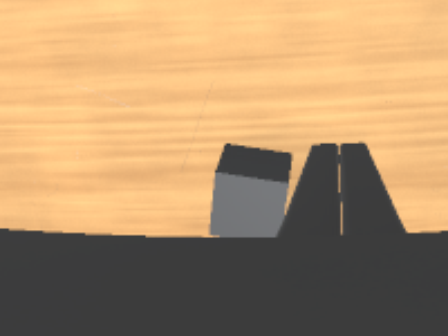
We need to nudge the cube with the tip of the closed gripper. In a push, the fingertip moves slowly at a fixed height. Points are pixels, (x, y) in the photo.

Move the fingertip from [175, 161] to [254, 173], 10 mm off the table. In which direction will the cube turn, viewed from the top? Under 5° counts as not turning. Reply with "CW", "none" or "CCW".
CW
